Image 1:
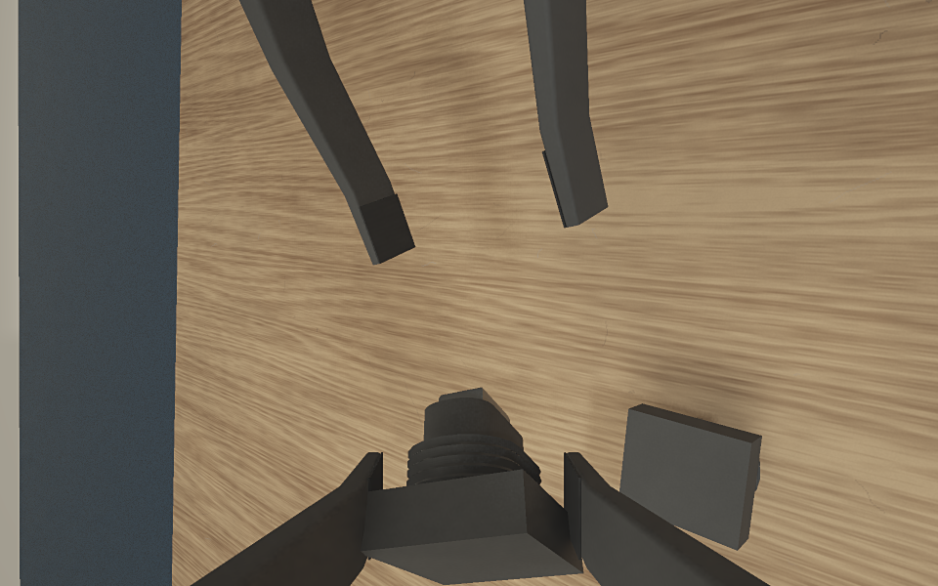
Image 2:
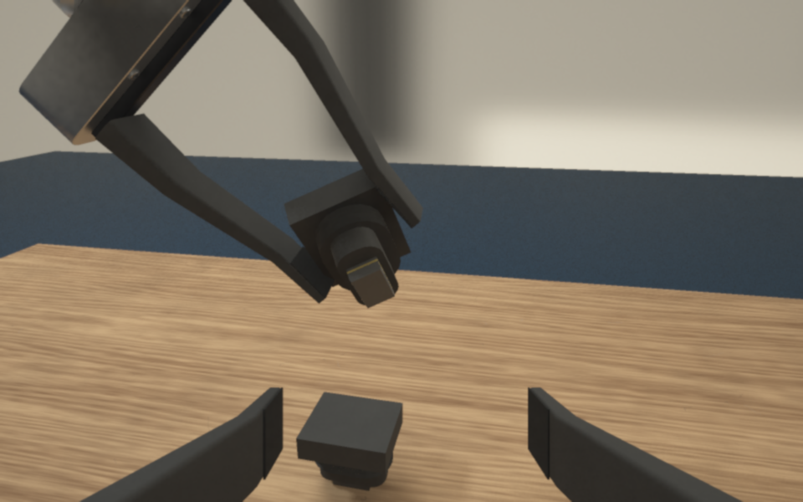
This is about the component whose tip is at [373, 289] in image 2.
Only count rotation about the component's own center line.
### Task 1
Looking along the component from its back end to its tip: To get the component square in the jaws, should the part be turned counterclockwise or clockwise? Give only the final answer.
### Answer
clockwise
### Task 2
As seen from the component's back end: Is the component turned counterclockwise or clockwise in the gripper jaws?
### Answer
counterclockwise
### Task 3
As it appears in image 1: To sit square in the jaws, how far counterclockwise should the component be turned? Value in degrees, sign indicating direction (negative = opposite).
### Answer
-23
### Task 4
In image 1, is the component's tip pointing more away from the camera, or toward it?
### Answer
away
